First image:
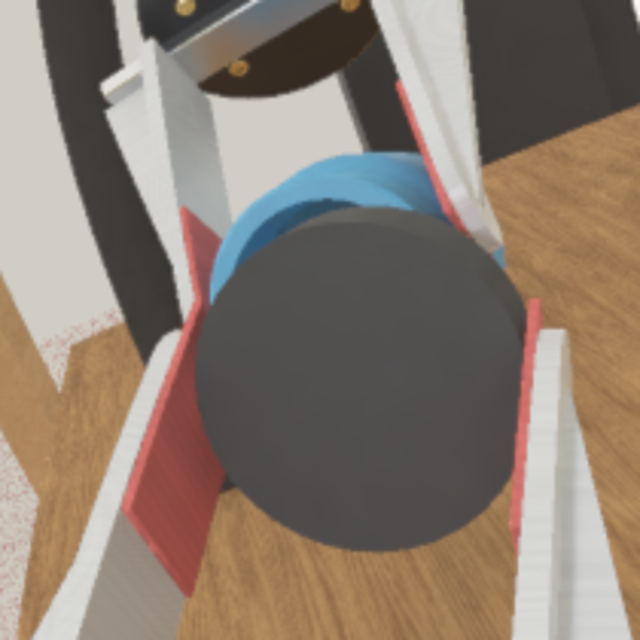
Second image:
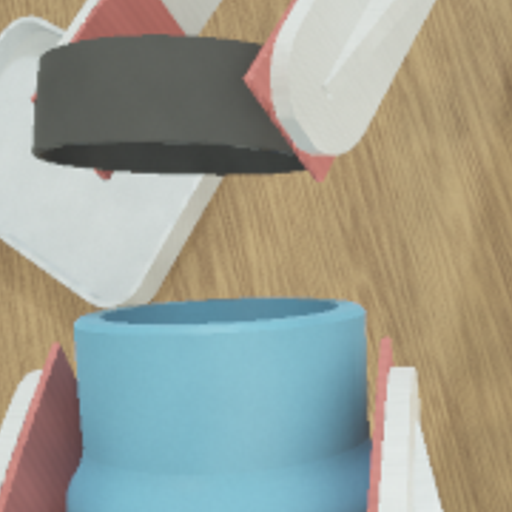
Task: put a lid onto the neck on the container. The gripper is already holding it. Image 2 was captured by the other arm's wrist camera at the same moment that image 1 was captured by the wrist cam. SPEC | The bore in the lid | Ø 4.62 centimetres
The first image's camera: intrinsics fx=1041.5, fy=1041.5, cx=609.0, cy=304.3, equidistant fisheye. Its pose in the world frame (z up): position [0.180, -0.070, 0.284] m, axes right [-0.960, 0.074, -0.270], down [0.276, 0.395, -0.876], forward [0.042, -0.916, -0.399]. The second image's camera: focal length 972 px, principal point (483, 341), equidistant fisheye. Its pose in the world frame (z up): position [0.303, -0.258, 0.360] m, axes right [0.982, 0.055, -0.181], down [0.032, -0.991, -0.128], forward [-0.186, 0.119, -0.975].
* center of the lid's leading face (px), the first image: (379, 363)
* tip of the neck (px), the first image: (327, 304)
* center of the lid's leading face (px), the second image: (176, 161)
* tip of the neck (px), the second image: (219, 310)
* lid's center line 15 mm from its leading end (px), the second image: (181, 73)
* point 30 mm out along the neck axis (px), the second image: (214, 115)
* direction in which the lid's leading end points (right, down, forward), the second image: [-0.04, 1.00, 0.06]
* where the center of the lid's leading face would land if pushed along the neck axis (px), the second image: (180, 304)
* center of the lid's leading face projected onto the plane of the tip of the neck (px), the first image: (406, 335)

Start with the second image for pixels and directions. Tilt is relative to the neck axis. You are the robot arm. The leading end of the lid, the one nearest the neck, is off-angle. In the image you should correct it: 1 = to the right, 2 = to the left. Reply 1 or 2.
1

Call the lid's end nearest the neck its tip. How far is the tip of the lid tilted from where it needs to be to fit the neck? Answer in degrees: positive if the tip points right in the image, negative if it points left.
-4°

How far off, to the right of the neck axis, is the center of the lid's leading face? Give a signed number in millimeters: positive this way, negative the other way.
-6.2

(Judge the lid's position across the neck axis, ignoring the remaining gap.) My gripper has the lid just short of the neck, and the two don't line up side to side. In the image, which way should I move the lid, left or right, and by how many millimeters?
Right, 6.2 mm

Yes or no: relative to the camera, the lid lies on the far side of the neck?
Yes

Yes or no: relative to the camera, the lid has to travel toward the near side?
Yes

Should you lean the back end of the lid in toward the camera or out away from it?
toward

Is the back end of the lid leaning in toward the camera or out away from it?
away
